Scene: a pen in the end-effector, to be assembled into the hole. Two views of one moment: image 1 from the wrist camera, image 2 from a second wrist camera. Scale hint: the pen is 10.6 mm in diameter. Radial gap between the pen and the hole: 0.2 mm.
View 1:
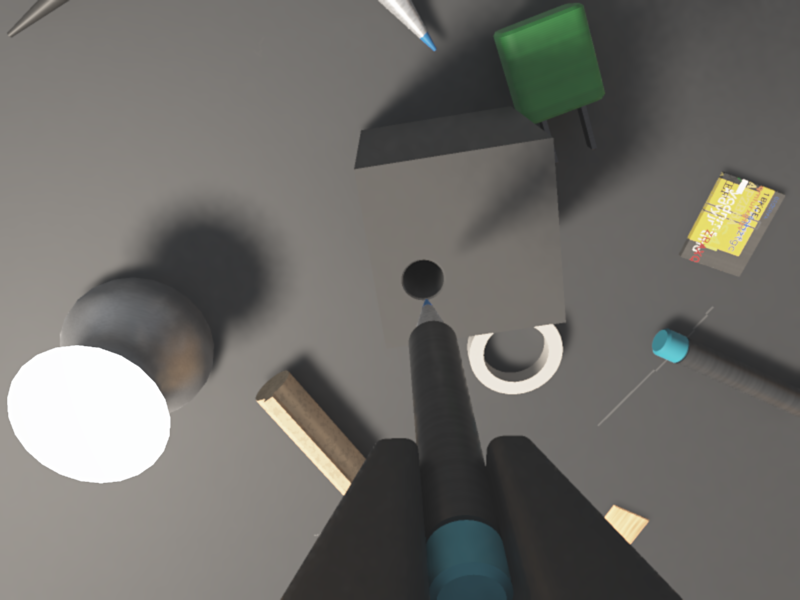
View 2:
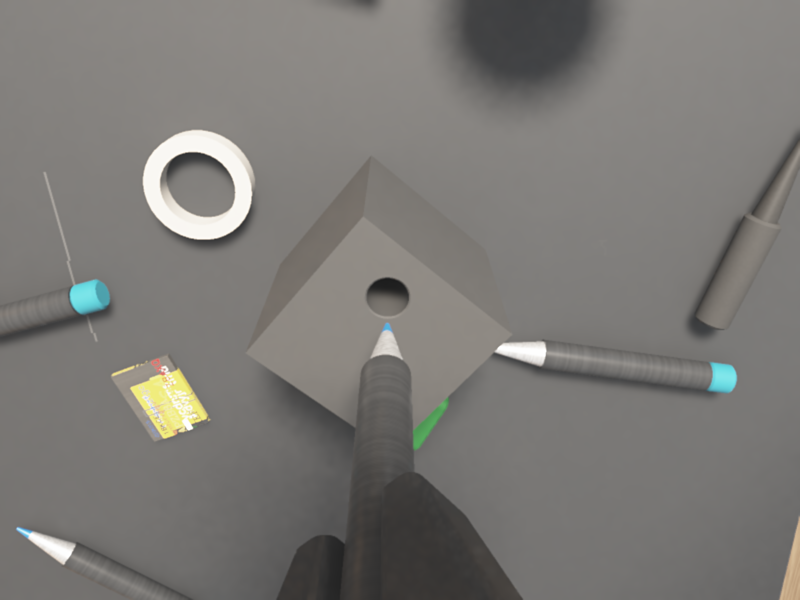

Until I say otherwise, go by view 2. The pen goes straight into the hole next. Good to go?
Yes. It's lined up and straight, so push it straight in.
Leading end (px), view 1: (426, 301)
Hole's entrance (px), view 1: (423, 279)
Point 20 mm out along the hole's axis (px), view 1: (428, 309)
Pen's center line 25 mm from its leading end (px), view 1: (433, 346)
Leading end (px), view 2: (387, 325)
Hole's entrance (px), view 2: (387, 298)
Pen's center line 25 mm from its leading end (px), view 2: (385, 380)
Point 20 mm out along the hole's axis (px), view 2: (386, 335)
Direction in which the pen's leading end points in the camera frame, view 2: [0.00, -0.43, 0.90]
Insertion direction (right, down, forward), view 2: [-0.01, -0.43, 0.90]
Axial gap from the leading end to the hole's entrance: 14.9 mm
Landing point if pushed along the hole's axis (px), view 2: (387, 298)
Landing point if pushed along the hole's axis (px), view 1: (423, 279)
